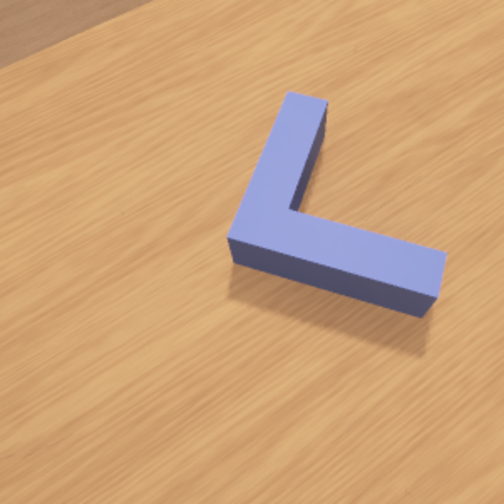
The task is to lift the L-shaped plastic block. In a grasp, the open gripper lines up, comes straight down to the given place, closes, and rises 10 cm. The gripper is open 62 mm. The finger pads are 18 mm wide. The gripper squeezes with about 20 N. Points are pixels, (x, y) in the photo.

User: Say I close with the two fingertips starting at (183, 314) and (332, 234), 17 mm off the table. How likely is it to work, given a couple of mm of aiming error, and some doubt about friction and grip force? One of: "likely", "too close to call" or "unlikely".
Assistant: unlikely
